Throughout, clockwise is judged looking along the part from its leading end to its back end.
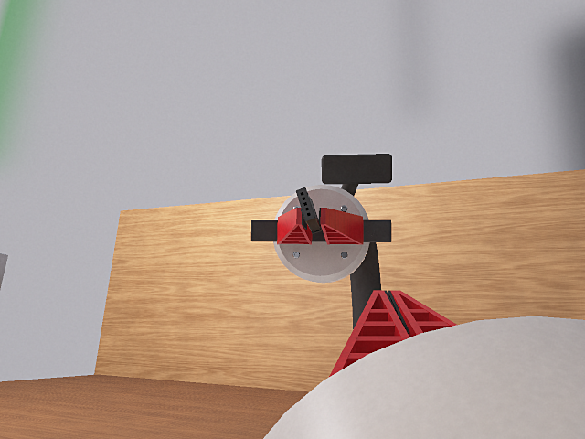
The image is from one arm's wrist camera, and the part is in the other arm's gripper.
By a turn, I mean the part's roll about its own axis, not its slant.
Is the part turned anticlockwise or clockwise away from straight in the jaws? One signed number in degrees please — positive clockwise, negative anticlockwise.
-19
